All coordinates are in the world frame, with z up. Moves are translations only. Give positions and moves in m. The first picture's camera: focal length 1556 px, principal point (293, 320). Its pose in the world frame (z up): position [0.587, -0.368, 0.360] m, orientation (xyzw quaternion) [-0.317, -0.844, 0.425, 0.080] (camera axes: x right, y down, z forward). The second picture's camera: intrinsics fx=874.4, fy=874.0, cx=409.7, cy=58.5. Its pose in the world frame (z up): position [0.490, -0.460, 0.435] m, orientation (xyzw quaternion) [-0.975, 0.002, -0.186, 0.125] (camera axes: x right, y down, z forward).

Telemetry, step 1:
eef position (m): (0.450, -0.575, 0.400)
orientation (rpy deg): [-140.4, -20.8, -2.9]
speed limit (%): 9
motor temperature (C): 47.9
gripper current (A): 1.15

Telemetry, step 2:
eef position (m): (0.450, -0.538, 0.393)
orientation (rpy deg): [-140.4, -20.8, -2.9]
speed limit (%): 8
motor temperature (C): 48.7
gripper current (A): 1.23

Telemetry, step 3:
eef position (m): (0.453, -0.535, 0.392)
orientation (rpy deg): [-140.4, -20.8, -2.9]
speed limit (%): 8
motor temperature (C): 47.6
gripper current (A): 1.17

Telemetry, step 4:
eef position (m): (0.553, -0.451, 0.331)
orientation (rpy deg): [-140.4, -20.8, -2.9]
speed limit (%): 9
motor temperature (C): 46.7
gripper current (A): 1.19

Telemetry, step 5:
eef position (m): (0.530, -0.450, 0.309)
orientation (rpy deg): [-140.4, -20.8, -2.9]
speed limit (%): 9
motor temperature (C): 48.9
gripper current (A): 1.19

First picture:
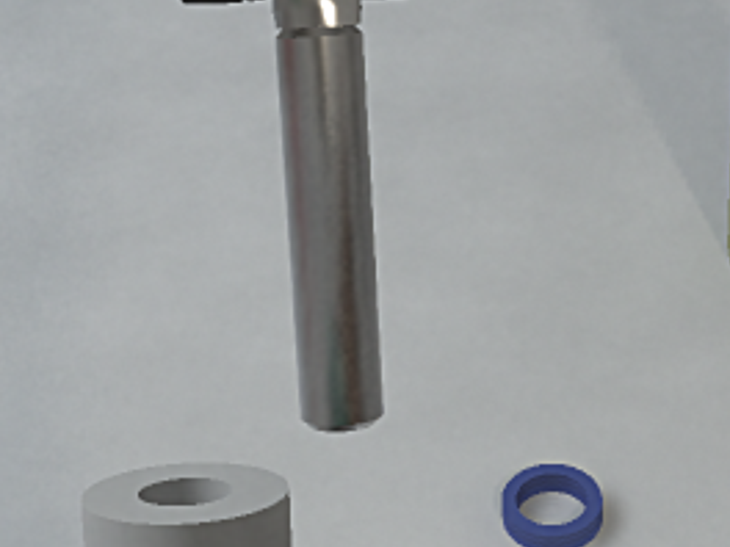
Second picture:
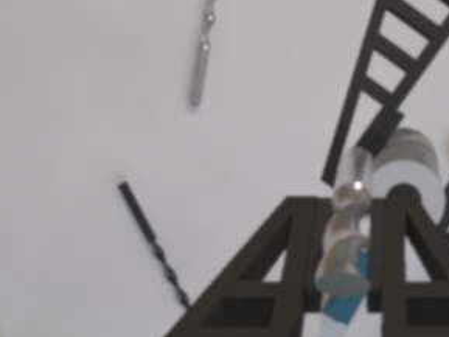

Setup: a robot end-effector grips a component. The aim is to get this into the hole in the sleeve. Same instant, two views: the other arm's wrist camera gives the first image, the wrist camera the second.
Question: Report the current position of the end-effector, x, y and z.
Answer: (0.530, -0.450, 0.309)
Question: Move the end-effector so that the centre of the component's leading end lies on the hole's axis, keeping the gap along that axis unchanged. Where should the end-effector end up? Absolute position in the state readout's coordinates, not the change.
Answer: (0.539, -0.459, 0.309)
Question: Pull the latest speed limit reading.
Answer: 9%
